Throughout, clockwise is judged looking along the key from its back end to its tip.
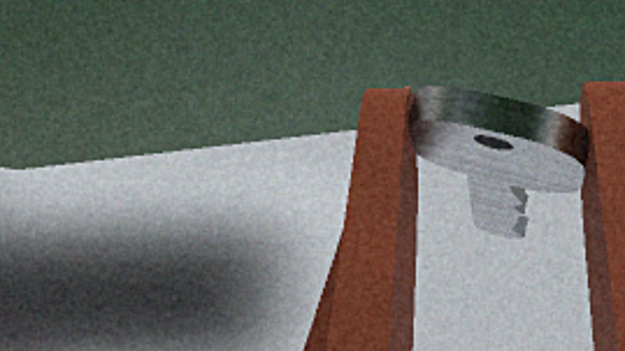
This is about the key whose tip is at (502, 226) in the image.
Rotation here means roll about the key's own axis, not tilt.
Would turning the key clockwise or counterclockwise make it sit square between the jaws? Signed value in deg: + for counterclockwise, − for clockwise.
15
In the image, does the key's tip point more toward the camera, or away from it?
Away
